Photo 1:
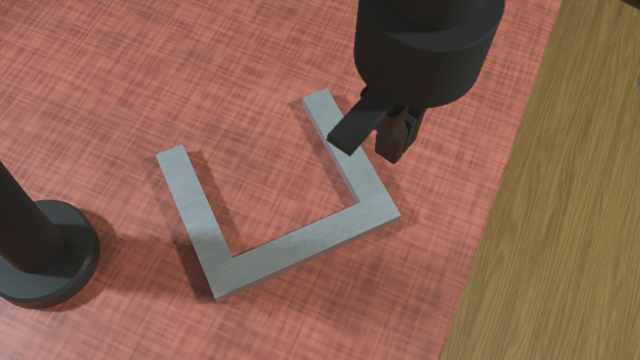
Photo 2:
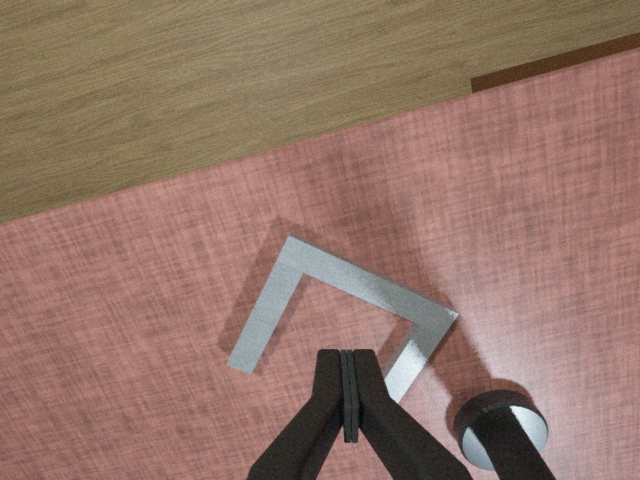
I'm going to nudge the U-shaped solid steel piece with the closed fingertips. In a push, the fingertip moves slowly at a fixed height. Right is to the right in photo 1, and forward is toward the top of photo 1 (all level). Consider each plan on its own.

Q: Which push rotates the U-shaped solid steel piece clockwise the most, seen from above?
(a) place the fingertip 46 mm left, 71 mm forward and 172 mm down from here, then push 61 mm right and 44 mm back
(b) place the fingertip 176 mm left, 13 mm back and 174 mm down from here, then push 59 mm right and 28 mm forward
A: (a)

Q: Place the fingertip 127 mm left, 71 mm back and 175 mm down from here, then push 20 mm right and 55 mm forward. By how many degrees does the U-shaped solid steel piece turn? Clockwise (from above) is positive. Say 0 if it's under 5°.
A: 11

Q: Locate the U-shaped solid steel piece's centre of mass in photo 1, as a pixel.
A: [284, 204]

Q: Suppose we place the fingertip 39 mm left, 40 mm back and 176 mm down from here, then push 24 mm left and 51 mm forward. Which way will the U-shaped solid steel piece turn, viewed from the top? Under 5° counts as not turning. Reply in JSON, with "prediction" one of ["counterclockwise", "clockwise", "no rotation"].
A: {"prediction": "no rotation"}

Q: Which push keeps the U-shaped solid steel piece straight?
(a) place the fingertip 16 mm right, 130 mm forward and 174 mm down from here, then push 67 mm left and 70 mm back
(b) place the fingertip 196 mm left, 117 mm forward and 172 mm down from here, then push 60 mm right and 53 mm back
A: (a)

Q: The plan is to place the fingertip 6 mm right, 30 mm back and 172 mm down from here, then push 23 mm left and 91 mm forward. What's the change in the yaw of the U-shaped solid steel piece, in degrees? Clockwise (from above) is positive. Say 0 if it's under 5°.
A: -24
